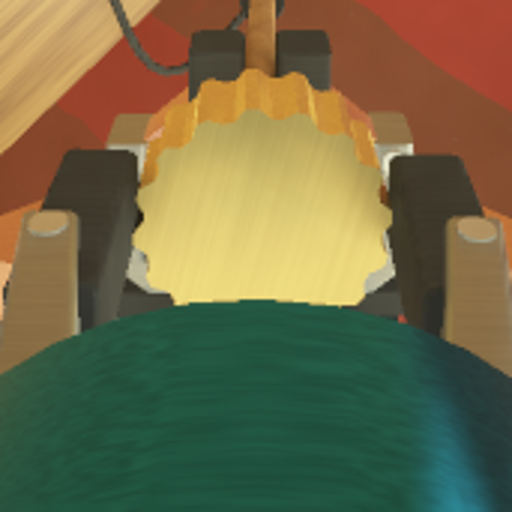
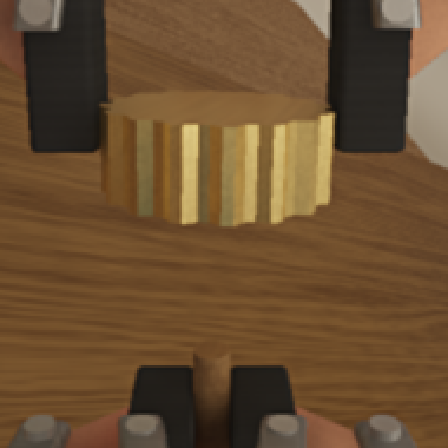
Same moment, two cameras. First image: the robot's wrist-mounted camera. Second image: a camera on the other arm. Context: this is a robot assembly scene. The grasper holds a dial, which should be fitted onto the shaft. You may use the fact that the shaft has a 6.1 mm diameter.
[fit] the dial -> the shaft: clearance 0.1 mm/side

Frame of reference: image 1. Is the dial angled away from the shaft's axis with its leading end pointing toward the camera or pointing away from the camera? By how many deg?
0°
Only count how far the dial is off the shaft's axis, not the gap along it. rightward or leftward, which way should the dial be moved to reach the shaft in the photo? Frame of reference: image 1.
leftward
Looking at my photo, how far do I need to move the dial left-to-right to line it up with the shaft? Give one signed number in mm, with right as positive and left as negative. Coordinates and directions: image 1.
-0.8 mm
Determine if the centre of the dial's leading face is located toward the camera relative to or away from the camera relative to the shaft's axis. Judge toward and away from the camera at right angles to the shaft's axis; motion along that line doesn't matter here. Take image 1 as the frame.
Toward
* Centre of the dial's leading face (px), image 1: [262, 177]
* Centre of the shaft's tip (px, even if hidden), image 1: [259, 105]
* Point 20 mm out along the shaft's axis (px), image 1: [257, 162]
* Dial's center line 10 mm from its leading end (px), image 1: [263, 215]
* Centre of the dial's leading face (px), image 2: [215, 189]
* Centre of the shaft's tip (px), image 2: [211, 349]
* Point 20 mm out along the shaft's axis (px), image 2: [210, 235]
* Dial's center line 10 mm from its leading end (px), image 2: [217, 127]
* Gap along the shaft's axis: 27.0 mm
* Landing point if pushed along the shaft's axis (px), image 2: [216, 345]
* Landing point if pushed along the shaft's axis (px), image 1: [263, 99]
